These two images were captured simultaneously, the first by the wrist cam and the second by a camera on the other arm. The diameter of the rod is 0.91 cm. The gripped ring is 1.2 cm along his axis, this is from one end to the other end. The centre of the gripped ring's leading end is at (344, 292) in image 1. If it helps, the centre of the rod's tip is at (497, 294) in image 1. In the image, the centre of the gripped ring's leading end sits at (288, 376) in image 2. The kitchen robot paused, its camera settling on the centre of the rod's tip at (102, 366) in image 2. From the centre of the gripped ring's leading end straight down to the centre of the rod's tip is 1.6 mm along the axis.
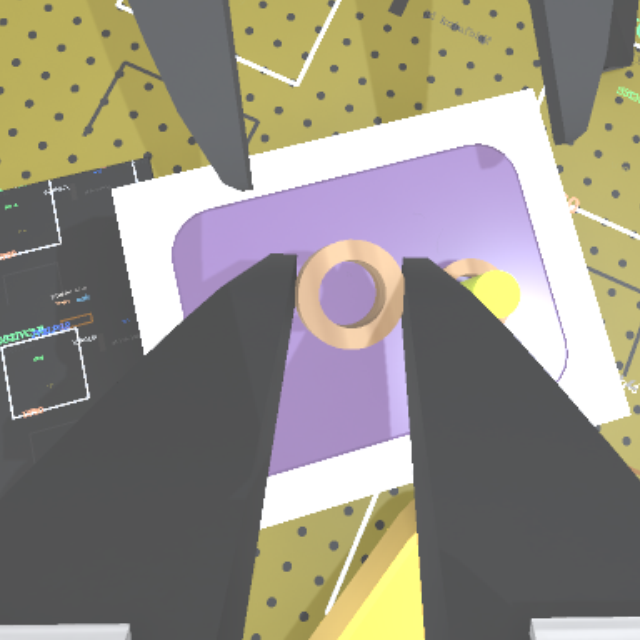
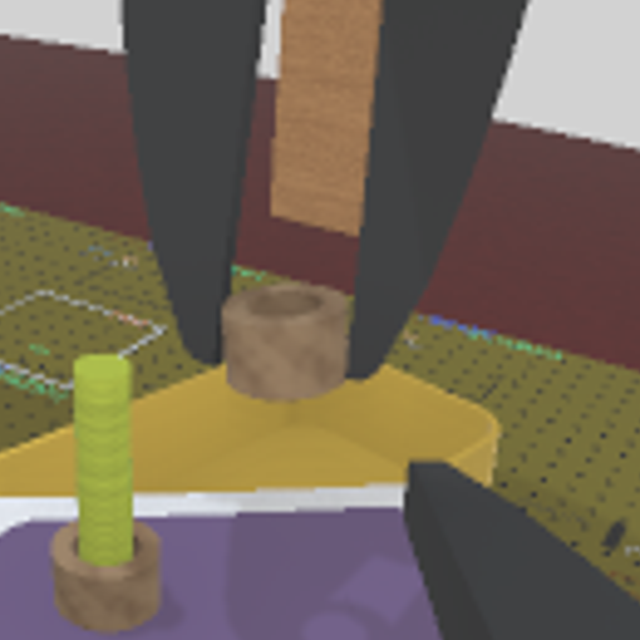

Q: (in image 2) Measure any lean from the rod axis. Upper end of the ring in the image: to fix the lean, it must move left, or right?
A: right
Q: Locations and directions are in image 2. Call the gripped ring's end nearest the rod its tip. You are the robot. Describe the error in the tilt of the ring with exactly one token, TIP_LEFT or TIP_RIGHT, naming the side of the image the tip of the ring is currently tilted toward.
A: TIP_RIGHT
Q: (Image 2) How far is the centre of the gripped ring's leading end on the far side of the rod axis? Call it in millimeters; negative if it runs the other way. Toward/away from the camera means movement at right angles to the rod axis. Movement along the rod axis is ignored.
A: -5
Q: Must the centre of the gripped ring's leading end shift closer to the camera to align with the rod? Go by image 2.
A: no
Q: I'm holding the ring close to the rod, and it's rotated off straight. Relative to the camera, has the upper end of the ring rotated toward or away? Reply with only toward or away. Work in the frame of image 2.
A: away
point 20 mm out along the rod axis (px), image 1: (517, 290)
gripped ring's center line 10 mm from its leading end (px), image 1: (351, 293)
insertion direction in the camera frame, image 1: [-0.10, 0.21, 0.97]
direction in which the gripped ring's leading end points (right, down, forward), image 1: [-0.22, 0.16, 0.96]
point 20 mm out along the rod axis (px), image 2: (101, 245)
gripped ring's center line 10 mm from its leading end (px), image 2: (284, 314)
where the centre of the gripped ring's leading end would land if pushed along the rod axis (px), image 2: (287, 385)
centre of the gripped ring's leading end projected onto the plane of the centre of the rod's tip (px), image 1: (344, 293)
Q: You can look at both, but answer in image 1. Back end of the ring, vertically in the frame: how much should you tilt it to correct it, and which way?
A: 2.9°, up
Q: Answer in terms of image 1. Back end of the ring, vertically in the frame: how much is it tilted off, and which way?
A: 2.9°, down
